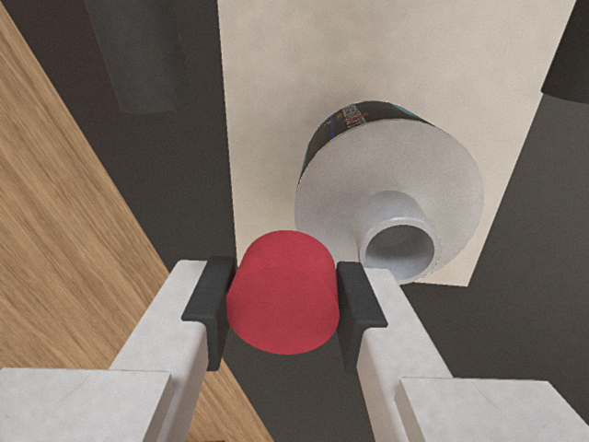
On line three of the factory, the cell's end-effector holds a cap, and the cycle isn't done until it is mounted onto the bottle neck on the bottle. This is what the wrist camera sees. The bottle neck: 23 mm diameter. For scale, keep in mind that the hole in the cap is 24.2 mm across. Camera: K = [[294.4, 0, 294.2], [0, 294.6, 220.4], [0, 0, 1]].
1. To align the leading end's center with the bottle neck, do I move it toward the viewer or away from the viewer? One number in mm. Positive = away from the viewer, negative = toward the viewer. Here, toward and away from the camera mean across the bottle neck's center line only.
-2.5
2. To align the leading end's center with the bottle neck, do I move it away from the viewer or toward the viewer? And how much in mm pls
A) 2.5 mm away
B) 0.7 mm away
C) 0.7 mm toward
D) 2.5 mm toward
D
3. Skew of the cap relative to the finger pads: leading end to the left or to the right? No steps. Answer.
Right
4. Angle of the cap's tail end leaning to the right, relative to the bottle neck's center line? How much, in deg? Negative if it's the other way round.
+1
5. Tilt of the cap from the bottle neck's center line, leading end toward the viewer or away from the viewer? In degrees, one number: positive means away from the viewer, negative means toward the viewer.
+1
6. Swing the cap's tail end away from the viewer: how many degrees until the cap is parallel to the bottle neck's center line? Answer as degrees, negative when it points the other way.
+1
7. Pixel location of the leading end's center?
(288, 270)
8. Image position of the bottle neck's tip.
(399, 253)
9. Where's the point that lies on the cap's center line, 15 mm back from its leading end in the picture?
(282, 306)
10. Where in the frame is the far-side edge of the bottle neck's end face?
(398, 284)
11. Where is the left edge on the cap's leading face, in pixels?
(243, 273)
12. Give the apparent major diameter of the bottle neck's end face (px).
82 px
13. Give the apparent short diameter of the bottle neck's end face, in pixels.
64 px
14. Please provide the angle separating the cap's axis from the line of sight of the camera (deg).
36°
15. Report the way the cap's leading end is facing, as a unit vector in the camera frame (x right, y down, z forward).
[0.08, -0.44, 0.89]
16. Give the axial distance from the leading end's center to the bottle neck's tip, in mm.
1.7 mm
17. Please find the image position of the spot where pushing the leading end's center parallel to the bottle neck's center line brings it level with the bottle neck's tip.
(289, 267)
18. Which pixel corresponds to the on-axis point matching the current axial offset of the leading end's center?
(400, 257)
